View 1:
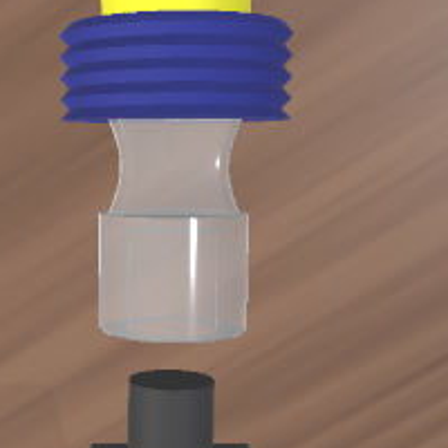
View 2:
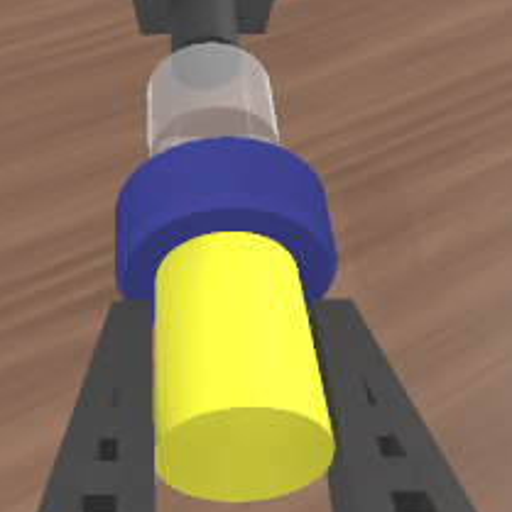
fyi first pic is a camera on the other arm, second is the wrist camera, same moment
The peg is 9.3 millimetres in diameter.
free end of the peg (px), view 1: (171, 379)
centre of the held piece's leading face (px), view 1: (172, 328)
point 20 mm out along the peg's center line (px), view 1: (174, 194)
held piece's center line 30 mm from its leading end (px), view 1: (175, 41)
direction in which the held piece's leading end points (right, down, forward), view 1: [0.00, 0.99, 0.15]
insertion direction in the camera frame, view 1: [0.00, 0.99, 0.15]
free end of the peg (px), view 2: (206, 63)
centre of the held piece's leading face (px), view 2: (208, 90)
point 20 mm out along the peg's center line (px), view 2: (215, 167)
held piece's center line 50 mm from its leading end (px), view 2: (241, 433)
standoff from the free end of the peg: 5.6 mm
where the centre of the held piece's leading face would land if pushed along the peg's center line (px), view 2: (205, 63)
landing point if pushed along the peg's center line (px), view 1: (171, 379)
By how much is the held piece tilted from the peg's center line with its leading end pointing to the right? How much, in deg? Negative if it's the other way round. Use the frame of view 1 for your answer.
0
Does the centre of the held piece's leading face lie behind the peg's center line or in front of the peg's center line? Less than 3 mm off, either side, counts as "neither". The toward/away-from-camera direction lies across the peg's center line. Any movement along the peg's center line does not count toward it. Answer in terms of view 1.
neither
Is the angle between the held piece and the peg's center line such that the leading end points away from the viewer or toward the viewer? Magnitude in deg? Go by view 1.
0 deg
